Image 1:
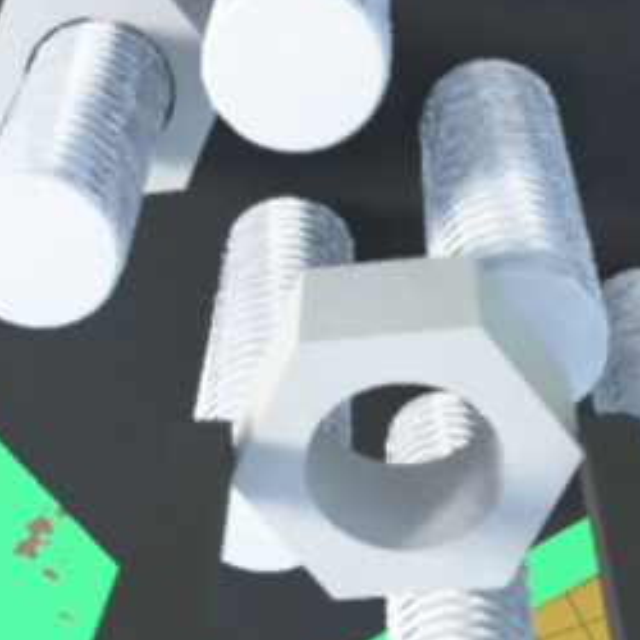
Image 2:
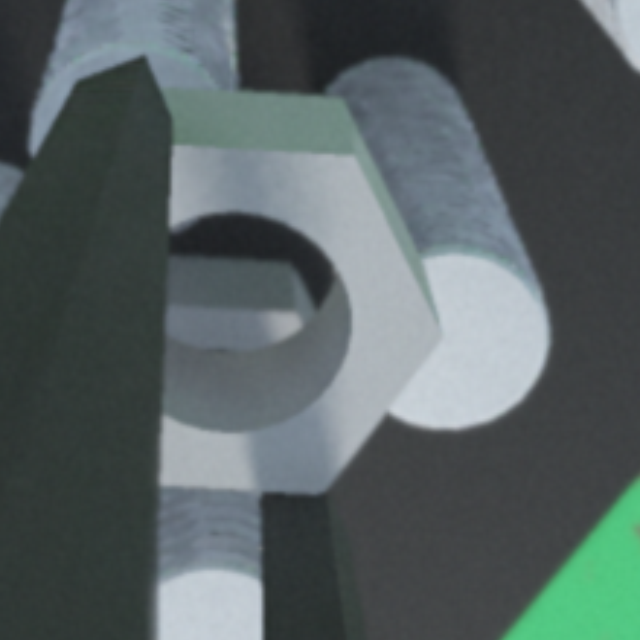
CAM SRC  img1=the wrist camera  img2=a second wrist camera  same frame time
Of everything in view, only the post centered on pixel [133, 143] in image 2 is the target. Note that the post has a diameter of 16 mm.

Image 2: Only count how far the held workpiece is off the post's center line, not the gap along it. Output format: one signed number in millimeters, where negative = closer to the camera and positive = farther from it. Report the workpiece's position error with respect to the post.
8.2

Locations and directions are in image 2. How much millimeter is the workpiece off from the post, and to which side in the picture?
7.6 mm to the right
